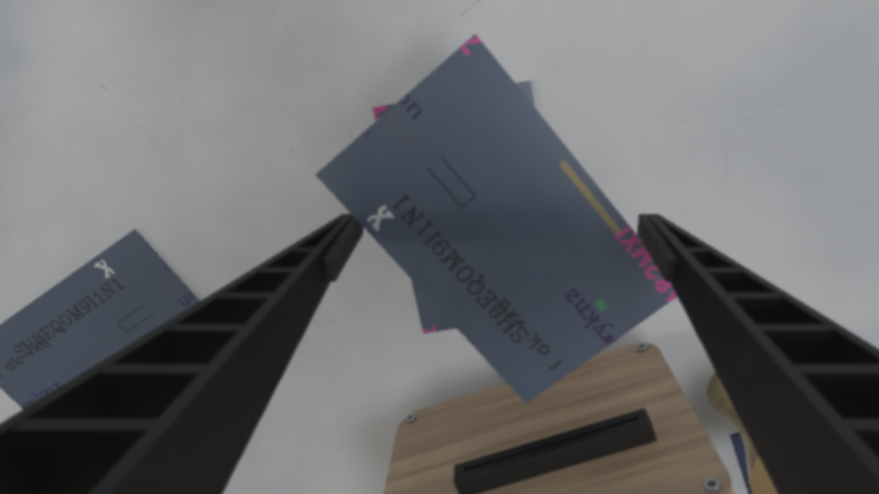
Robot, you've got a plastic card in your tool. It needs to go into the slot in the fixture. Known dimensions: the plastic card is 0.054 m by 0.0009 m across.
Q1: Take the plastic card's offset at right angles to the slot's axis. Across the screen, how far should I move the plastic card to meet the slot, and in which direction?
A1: 23.0 mm to the left
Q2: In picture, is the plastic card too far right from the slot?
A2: Yes
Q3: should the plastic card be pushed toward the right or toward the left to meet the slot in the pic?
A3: toward the left
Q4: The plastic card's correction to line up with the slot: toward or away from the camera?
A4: Away
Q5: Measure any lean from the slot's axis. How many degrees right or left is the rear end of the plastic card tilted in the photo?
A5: 21.1° left.
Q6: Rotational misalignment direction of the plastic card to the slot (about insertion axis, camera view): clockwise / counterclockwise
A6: clockwise
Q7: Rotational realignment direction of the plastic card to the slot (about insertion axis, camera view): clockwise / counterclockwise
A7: counterclockwise
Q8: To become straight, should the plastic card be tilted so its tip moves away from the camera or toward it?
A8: It should be tilted so its tip moves away from the camera.
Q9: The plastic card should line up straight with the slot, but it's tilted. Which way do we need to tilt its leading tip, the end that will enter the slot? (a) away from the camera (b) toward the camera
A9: a
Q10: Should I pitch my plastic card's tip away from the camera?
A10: Yes.
